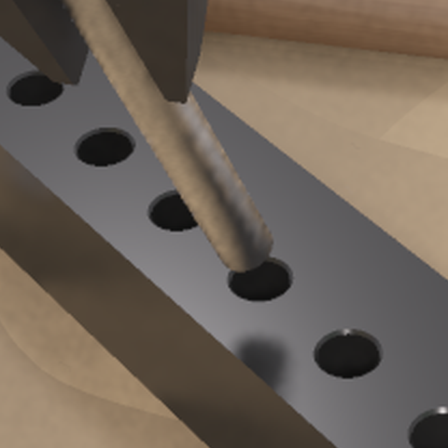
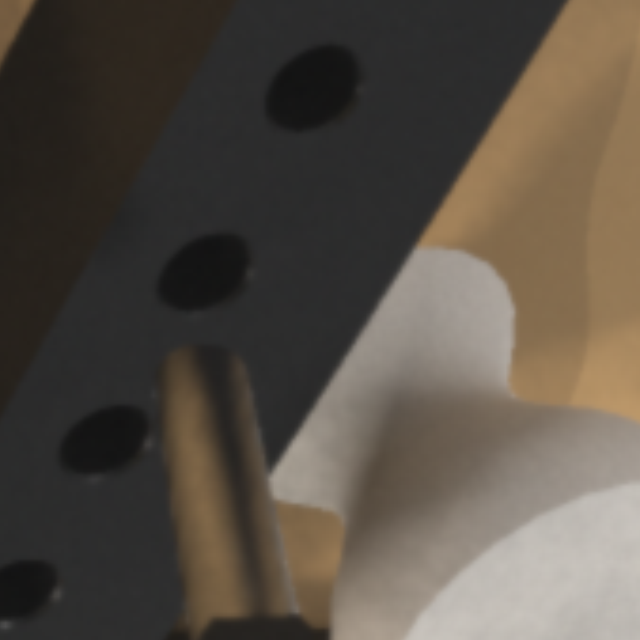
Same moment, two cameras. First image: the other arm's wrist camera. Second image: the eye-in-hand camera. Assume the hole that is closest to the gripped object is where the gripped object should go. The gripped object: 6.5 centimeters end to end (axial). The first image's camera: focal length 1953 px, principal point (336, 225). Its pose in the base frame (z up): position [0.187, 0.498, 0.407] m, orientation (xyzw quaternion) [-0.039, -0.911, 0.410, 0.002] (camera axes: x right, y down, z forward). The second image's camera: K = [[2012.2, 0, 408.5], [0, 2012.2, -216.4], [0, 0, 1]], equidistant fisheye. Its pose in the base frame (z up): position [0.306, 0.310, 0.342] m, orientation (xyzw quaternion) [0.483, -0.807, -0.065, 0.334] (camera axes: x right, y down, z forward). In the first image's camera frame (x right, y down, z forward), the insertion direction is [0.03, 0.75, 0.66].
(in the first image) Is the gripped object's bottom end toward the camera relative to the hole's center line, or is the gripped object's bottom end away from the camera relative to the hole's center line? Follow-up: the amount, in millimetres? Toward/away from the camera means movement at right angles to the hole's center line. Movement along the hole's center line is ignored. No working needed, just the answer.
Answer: Toward, 4.9 mm

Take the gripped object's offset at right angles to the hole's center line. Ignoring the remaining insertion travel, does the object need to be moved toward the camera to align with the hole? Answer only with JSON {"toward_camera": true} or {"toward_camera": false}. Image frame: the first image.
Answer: {"toward_camera": false}

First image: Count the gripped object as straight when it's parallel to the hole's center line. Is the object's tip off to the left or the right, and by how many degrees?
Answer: The right, 16°

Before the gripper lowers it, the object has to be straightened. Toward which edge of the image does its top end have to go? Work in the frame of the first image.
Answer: Right

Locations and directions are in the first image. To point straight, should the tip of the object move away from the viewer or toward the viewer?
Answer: toward

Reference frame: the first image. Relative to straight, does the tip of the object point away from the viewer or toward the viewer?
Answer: away

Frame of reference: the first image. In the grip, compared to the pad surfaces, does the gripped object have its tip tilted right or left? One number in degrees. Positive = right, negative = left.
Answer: 13
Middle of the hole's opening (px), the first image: (260, 278)
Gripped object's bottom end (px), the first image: (246, 247)
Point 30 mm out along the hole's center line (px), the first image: (247, 98)
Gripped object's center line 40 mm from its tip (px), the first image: (131, 53)
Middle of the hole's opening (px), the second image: (206, 276)
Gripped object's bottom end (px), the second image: (200, 382)
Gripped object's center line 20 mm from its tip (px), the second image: (230, 550)
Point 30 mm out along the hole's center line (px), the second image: (383, 532)
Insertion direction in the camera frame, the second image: [-0.48, -0.43, 0.77]
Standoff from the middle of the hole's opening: 10.2 mm
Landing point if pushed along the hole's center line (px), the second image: (148, 300)
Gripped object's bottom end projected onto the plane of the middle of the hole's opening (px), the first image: (250, 305)

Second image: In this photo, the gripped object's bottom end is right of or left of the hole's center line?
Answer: Left
